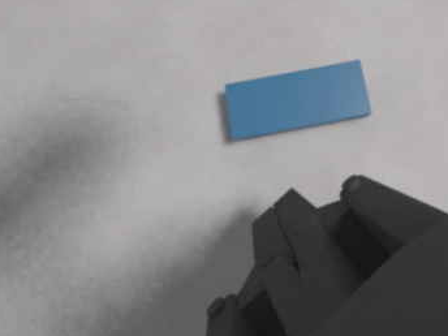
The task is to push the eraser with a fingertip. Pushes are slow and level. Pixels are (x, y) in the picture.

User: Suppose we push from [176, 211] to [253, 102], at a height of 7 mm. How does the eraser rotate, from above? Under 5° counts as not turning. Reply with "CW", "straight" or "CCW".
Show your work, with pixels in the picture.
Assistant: In the picture, it goes mostly up.
The center of mass is at [297, 101].
The push's line passes left of the center of mass.
Pushing up, left of the center of mass, turns it clockwise.
Answer: CW
